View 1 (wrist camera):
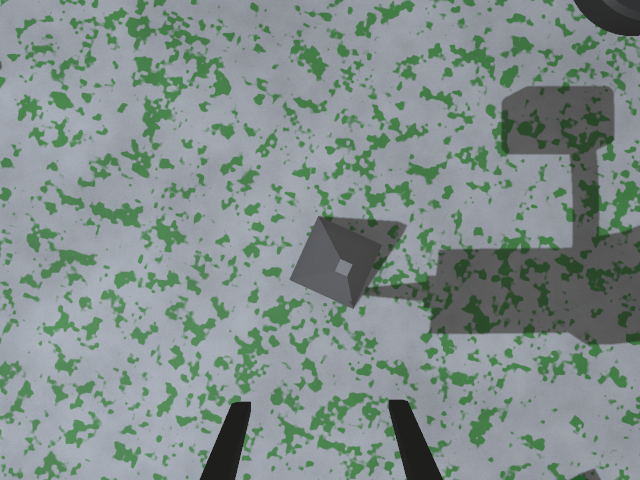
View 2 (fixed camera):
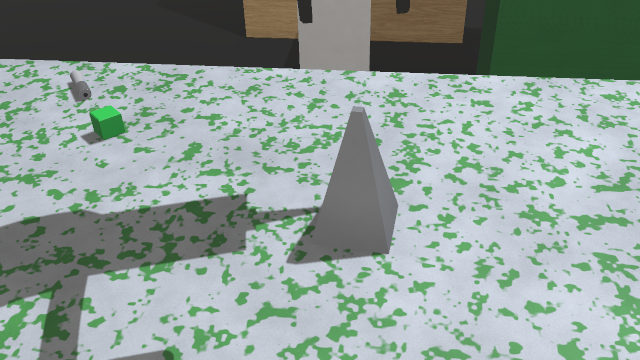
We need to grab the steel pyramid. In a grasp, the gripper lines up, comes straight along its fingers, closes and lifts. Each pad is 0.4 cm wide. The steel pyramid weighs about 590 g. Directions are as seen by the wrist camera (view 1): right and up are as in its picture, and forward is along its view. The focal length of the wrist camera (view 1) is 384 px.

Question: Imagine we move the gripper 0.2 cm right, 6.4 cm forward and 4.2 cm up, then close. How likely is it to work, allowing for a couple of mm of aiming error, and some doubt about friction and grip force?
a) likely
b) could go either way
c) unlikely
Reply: b

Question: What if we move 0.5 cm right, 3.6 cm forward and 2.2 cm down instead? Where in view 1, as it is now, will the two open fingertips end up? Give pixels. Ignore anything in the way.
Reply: (275, 418) and (386, 417)
